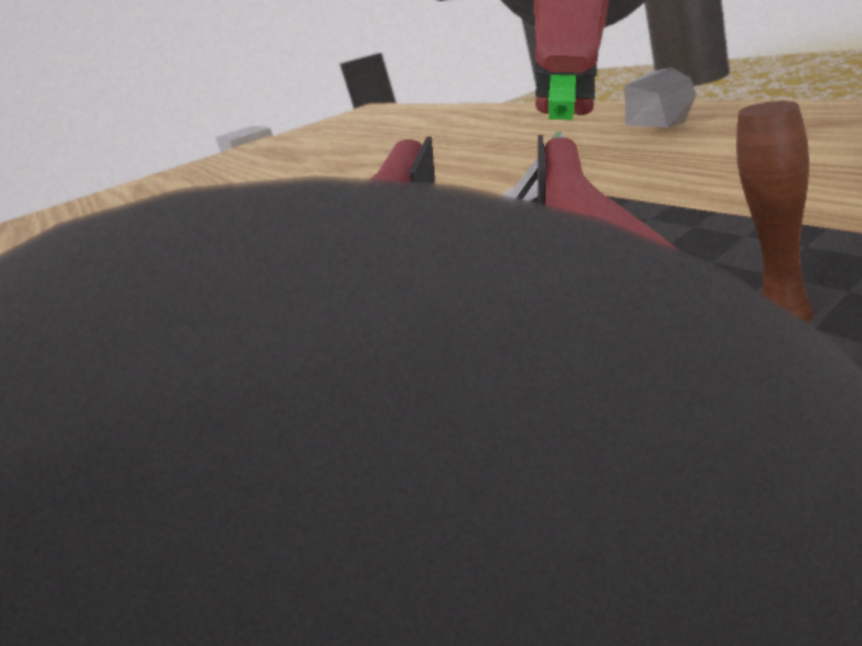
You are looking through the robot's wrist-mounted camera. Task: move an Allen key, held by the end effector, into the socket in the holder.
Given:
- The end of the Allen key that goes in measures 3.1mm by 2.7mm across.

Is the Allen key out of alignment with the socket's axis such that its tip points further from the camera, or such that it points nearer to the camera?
Further

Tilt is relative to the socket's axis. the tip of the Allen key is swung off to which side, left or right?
right

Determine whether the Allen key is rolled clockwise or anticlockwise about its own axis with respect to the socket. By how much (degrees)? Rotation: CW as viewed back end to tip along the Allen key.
Hard to tell from this view: somewhere between 30 degrees clockwise and 5 degrees anticlockwise. I'd look again from closer, or from another side.

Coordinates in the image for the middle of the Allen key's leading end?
[559, 136]

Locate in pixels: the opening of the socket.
[561, 110]

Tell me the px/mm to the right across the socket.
4.0

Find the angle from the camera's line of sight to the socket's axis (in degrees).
36

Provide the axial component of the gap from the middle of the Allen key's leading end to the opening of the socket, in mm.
8.6

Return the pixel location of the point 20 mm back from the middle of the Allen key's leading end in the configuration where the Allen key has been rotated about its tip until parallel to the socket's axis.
[555, 195]

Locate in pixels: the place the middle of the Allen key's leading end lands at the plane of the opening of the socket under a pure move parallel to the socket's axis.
[560, 115]
